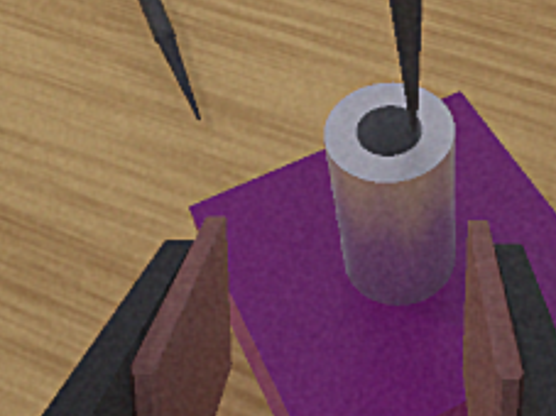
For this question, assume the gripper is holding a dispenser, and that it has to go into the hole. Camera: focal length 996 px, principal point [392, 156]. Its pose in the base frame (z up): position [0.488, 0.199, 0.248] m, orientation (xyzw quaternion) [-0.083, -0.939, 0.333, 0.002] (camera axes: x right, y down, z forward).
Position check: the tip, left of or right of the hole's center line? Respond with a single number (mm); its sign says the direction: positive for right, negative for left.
4.8

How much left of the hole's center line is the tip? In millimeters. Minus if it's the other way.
-4.8

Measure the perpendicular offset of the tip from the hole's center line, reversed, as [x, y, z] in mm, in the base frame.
[4.6, -1.7, 0.0]

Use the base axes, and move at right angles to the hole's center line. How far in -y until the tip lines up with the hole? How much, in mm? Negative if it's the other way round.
1.7

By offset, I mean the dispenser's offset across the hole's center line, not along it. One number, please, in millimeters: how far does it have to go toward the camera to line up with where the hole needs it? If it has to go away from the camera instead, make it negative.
-1.1 mm

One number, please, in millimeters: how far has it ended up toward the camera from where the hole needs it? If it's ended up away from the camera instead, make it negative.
+1.1 mm

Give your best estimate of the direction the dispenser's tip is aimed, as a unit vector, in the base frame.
[-0.01, -0.01, -1.00]

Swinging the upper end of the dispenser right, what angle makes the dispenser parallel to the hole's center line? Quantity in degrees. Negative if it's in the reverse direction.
0
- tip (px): [413, 130]
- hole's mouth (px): [389, 130]
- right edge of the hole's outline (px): [422, 128]
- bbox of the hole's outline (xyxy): [355, 105, 422, 156]
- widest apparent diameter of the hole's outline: 67 px
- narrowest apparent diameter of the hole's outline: 50 px
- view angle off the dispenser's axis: 40 degrees
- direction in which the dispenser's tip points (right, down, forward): [0.06, 0.62, 0.78]
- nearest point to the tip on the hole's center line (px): [388, 127]
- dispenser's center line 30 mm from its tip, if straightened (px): [407, 15]
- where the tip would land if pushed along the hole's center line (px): [414, 133]
